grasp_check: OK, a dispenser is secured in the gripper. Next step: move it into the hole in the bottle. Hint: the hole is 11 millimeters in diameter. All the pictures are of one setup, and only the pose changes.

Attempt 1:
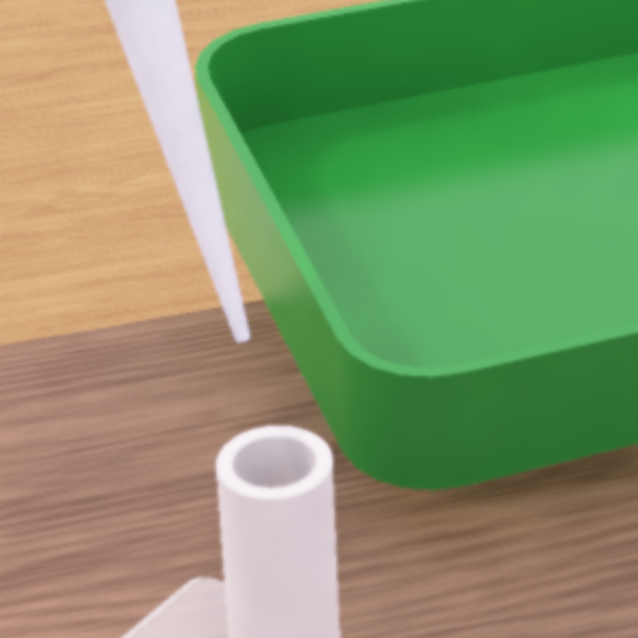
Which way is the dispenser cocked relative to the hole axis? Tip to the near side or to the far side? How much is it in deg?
13.7° to the near side
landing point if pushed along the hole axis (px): (251,478)
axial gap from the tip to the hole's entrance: 0.0223 m

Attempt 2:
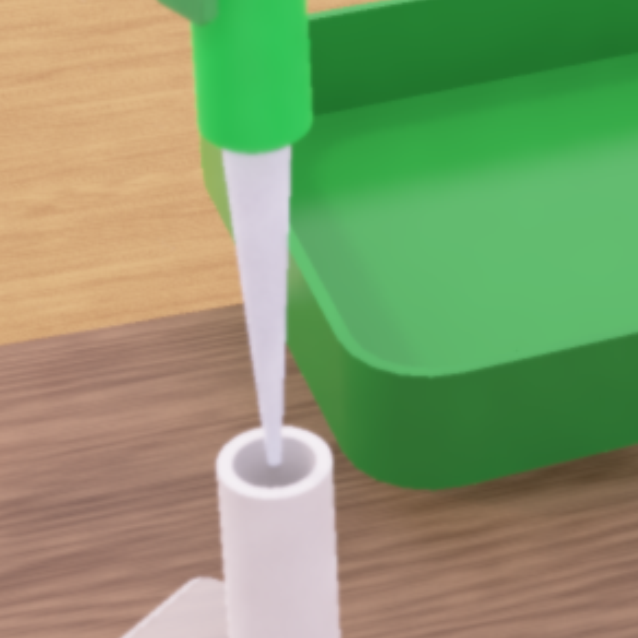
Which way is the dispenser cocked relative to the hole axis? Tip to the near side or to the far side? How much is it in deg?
0.0°
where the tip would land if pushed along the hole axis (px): (274,461)
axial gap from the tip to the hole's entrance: 0.0002 m

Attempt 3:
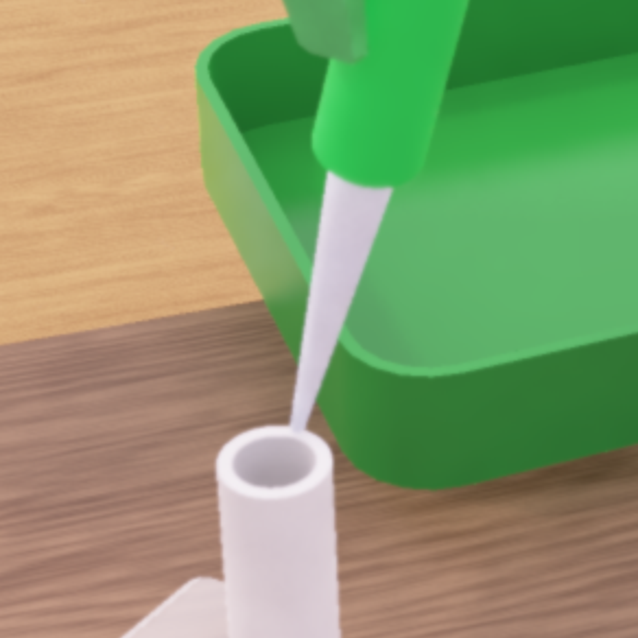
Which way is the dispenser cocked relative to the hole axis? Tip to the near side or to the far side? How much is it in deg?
11.8° to the far side
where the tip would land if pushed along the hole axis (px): (297,433)
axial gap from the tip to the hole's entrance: 0.0008 m

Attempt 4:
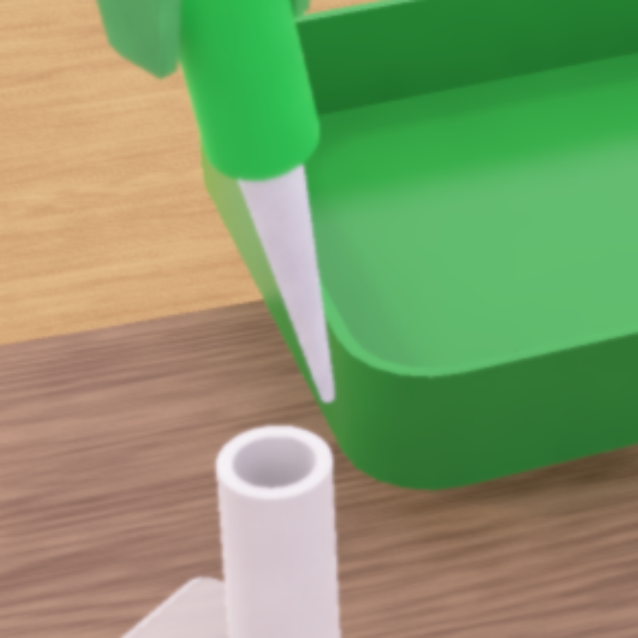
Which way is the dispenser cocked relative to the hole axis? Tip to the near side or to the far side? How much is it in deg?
15.7° to the far side
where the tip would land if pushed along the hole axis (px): (329,428)
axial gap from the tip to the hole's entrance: 0.0052 m
